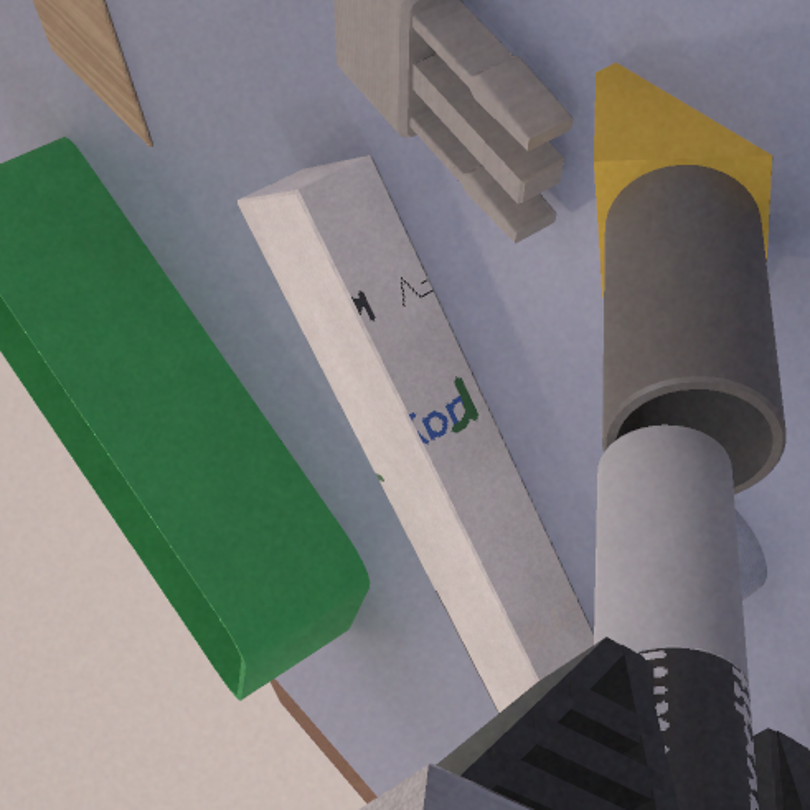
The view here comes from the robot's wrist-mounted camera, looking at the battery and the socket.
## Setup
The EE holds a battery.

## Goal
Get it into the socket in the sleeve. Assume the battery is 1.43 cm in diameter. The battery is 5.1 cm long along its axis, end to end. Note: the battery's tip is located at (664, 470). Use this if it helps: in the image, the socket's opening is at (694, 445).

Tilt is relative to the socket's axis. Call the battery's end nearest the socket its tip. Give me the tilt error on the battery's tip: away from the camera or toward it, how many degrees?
Away from the camera, 2°
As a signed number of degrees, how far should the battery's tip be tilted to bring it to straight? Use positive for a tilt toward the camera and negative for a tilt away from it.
+2°
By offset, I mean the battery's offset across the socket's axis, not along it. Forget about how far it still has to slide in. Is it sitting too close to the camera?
No
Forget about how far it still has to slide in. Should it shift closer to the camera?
Yes
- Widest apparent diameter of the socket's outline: 157 px
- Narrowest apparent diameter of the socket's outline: 106 px
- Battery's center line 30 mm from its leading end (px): (671, 709)
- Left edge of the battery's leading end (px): (597, 473)
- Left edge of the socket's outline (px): (615, 448)
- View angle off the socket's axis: 47 degrees
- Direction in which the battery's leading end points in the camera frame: [0.00, -0.72, 0.70]
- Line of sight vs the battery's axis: 46 degrees
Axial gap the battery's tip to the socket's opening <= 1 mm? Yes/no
Yes
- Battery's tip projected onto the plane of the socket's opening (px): (664, 465)
